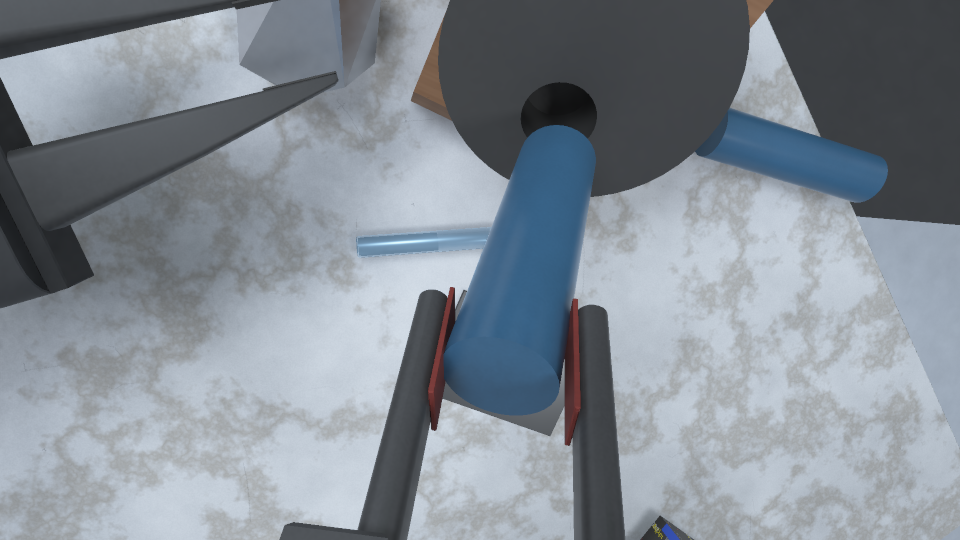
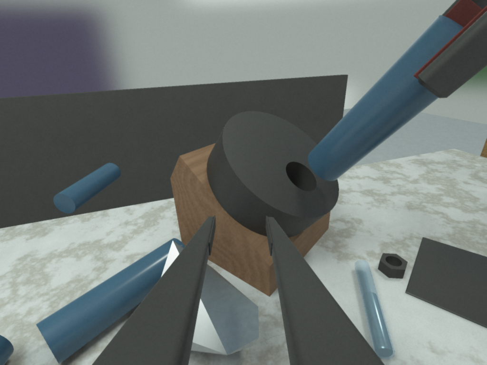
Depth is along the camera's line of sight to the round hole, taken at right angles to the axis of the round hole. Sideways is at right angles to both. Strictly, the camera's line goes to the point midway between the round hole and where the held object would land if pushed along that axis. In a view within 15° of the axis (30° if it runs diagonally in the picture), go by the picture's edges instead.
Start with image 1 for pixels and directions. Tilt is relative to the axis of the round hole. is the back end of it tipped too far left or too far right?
left

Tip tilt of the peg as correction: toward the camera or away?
As correction, the tip should be tilted 3° toward the camera.

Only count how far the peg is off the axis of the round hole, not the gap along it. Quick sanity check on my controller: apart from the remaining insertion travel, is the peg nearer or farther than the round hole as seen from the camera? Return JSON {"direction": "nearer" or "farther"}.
{"direction": "farther"}

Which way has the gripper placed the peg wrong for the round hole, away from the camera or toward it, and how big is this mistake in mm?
Away from the camera, 6.7 mm.
